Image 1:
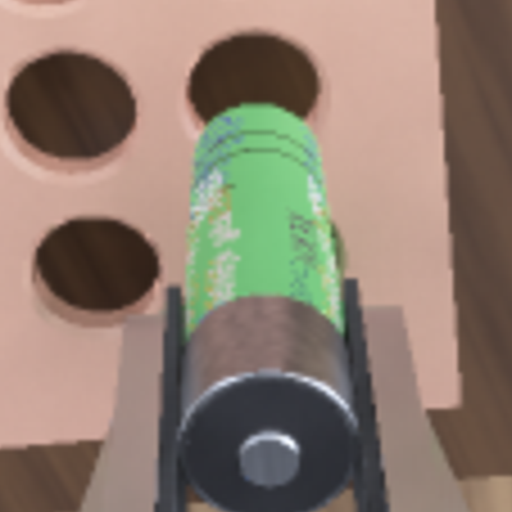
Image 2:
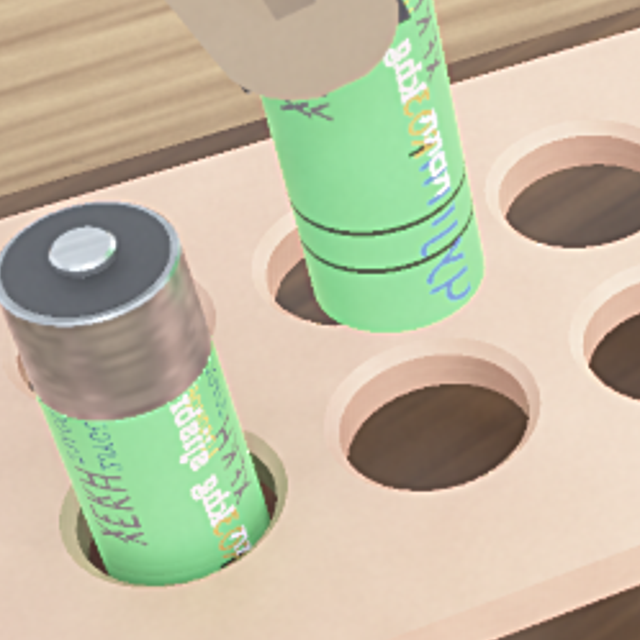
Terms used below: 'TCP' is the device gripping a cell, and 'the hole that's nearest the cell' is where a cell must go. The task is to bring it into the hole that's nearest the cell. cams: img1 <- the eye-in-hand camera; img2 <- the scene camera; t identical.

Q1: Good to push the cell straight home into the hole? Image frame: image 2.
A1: Yes. It's lined up and straight, so push it straight in.
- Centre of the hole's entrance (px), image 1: [254, 99]
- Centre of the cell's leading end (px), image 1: [256, 160]
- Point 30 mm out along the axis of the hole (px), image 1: [259, 217]
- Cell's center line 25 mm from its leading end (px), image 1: [261, 279]
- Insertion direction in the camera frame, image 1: [0.01, -0.33, 0.94]
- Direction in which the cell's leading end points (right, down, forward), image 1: [0.01, -0.33, 0.94]
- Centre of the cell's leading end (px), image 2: [400, 277]
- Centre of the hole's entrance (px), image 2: [432, 412]
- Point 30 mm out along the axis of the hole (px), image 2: [373, 161]
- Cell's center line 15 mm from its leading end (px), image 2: [368, 143]
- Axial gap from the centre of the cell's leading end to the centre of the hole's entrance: 17 mm
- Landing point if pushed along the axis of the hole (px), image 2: [432, 412]
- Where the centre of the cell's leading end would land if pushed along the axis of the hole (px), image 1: [254, 99]
